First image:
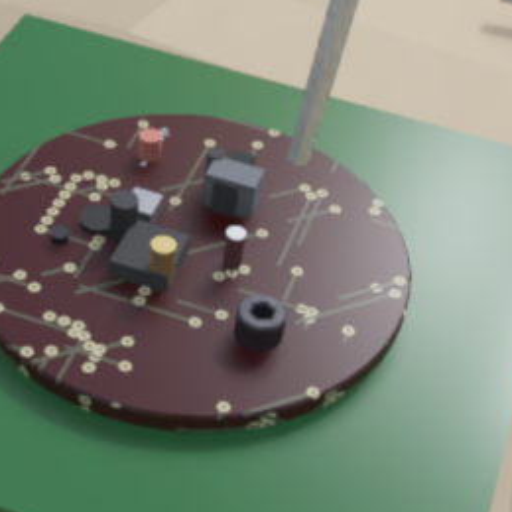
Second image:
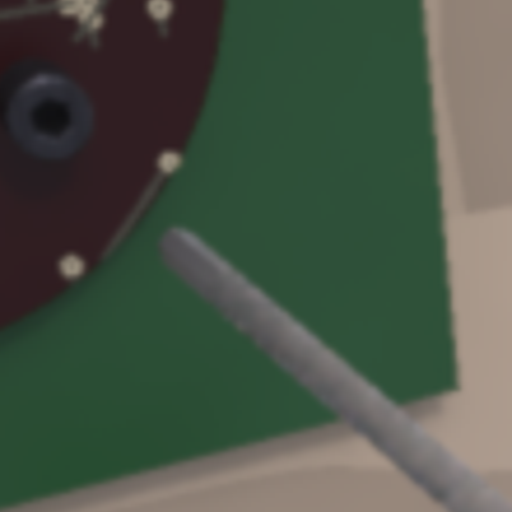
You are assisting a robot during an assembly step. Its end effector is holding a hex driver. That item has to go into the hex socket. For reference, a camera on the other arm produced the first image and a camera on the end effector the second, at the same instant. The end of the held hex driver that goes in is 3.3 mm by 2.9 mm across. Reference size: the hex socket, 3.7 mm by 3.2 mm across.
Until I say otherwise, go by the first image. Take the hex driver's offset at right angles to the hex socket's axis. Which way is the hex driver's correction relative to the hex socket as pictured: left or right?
Left

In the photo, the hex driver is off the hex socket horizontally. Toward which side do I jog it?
The left side

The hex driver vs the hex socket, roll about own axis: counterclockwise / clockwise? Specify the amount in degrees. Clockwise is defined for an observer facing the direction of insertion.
Unclear from this view: probably between 16 degrees clockwise and 14 degrees counterclockwise. A closer look or another angle would help.

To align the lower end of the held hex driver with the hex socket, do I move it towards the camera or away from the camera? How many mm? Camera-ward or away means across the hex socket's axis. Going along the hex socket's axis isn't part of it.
0 mm

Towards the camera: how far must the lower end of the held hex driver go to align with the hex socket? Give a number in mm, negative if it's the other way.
0

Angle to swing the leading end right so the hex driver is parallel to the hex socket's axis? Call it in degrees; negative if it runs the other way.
5

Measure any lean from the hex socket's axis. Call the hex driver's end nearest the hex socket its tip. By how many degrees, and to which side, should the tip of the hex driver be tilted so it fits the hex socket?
5° to the right

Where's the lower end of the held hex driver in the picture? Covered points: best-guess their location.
(297, 159)

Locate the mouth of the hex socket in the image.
(262, 310)

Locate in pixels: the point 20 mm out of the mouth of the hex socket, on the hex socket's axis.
(279, 208)

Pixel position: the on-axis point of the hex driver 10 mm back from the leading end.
(316, 95)

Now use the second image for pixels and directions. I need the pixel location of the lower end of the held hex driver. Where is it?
(175, 246)

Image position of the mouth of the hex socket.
(52, 120)

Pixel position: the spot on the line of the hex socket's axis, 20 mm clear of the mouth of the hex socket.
(126, 208)

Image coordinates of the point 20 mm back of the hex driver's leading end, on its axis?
(284, 340)

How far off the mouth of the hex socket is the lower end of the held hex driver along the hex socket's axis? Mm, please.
29 mm

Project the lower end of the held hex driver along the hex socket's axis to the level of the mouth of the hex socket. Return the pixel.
(65, 117)

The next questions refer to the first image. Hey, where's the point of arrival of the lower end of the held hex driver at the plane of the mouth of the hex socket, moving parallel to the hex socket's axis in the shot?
(270, 312)

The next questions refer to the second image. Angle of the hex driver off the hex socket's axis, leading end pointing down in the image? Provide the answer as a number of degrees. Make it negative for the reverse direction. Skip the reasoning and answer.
1

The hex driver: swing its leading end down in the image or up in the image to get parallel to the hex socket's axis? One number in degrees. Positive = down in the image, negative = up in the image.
-1
